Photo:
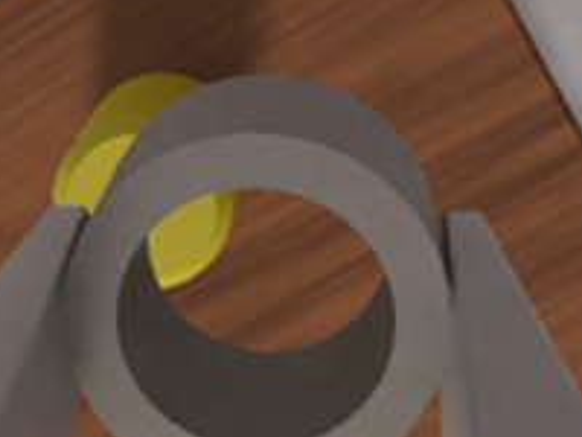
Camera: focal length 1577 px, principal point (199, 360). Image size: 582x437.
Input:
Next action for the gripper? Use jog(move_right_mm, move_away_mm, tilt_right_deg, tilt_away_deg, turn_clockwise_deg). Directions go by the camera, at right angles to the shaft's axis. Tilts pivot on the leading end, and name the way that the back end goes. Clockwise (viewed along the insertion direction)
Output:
jog(-12.5, 7.1, 0, 0, 0)
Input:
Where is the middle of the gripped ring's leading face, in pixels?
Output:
(268, 239)
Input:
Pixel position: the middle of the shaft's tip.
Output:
(140, 208)
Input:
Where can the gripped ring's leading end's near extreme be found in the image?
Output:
(318, 80)
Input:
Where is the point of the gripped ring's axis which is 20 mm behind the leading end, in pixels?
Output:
(255, 318)
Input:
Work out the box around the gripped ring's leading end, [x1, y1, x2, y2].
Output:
[102, 74, 435, 392]
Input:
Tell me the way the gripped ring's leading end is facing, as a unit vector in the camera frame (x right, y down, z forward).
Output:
[0.09, -0.38, 0.92]
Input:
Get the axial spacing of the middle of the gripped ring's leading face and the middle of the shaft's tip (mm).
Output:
20.1 mm
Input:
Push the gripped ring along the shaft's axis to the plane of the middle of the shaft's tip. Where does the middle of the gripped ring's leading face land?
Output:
(277, 179)
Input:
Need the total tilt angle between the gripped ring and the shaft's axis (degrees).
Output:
0°
